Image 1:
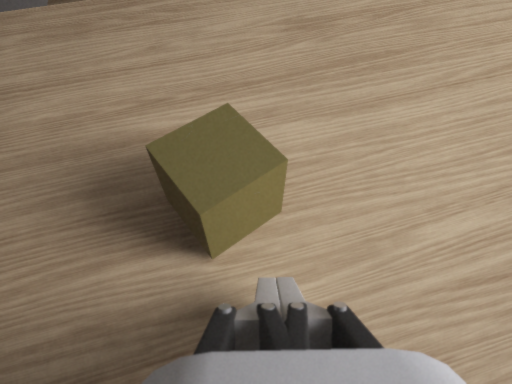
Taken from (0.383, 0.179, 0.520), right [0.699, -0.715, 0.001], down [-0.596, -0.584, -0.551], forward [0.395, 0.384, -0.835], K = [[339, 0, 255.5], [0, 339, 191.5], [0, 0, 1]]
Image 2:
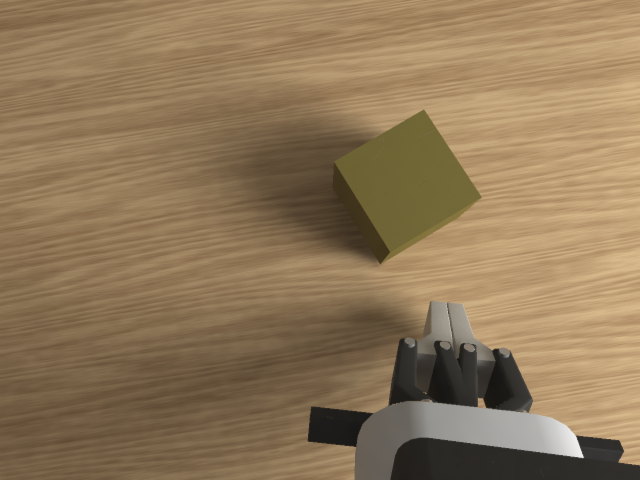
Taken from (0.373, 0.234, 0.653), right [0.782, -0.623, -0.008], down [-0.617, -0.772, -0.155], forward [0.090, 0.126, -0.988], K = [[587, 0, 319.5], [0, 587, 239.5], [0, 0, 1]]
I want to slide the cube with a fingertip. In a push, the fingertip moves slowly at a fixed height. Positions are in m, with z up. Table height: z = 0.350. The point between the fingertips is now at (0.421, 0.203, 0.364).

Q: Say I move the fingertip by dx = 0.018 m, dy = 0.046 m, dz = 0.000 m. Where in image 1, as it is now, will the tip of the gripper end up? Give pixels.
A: (234, 214)

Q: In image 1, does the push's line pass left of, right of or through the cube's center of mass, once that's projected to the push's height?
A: Through it

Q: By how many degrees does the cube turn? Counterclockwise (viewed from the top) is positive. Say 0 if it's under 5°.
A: 0
